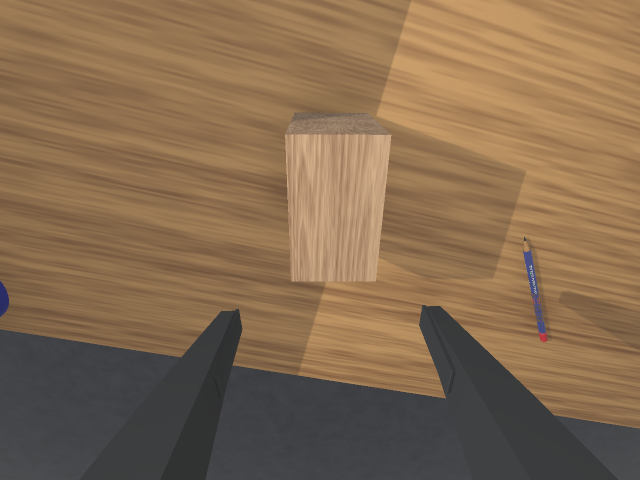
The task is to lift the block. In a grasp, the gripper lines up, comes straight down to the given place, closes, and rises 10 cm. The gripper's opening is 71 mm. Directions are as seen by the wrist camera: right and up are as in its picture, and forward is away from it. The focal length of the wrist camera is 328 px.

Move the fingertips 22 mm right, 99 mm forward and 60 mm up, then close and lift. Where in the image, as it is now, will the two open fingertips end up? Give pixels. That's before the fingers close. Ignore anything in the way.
(305, 199) and (408, 197)

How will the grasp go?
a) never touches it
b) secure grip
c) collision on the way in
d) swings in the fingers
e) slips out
c
